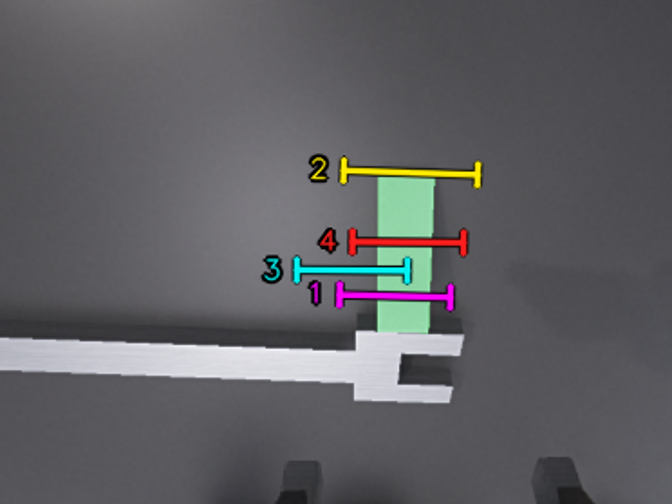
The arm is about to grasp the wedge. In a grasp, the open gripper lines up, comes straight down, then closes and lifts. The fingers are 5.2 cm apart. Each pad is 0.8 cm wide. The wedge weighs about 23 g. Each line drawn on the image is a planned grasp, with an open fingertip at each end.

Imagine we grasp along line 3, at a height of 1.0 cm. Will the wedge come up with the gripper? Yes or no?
No
